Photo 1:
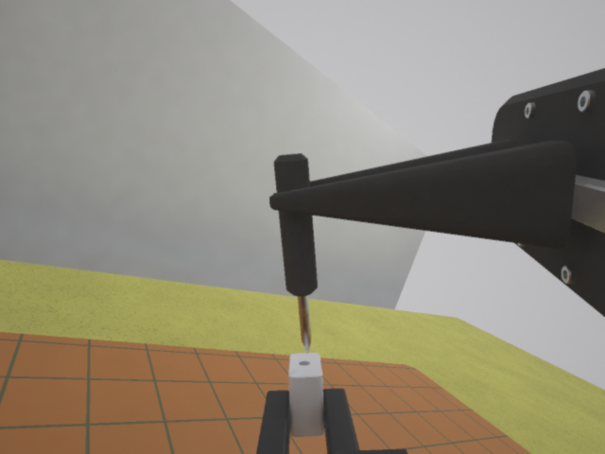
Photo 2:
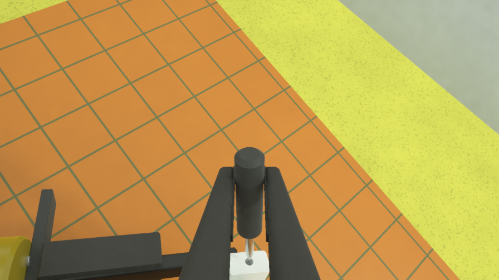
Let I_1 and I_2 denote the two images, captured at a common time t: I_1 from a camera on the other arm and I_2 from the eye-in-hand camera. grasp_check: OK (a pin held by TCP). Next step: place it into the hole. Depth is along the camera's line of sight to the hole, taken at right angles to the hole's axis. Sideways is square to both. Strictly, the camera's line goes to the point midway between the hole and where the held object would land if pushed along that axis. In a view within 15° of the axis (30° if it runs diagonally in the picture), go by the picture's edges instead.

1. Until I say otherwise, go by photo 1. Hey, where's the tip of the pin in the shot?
x=307, y=353
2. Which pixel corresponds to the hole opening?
x=304, y=363
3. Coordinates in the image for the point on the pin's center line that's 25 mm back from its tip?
x=302, y=294
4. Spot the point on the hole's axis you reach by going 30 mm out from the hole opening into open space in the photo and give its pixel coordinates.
x=302, y=287
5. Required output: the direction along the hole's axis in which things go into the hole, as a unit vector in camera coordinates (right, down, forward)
[0.03, 1.00, 0.01]
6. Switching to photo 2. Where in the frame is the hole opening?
x=249, y=261
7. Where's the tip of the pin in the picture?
x=249, y=259
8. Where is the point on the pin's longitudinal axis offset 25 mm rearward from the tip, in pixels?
x=249, y=231
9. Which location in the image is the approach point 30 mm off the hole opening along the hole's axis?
x=263, y=229
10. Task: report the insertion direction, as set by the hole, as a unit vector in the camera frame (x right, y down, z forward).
[-0.23, 0.73, 0.65]
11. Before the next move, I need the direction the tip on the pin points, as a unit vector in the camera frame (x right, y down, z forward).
[0.00, 0.74, 0.67]
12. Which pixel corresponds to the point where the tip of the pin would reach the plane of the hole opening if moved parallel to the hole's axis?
x=247, y=264
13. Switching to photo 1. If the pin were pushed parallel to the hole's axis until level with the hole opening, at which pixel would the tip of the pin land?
x=308, y=364
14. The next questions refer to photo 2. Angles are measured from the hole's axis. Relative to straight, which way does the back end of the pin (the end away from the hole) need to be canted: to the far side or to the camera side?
Far side
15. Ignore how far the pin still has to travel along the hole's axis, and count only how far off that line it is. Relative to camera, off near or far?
Near
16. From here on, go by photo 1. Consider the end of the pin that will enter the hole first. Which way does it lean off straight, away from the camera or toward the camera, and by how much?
Away from the camera, 13°
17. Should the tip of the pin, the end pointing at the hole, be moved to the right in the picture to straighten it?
No
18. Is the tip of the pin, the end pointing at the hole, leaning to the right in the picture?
Yes
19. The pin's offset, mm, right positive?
1.4 mm
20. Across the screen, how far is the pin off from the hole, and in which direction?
1.4 mm to the right
